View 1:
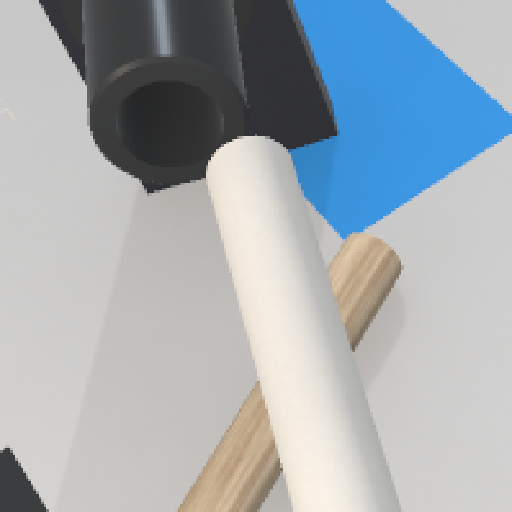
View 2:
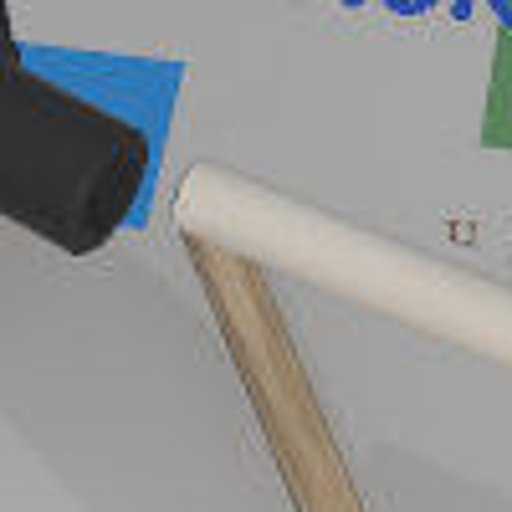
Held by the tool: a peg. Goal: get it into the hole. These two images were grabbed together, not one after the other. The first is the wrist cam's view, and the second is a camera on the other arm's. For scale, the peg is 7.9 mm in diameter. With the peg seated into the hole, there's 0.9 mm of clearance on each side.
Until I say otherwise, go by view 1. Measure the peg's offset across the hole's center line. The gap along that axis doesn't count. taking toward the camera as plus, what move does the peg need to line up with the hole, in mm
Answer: +1.1 mm
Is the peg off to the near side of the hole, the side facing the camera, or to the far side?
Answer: far
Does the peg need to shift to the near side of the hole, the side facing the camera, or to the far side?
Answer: near
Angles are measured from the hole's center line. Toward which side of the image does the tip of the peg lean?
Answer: Left
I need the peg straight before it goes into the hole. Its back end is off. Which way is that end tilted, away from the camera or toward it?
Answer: Toward the camera.
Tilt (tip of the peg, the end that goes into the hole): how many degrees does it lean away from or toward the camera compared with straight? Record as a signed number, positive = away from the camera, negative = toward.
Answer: 1.6°
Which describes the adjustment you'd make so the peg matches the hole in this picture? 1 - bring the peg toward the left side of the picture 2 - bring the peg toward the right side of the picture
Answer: 1
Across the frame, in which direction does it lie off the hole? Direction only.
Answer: right
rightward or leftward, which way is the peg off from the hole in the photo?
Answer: rightward
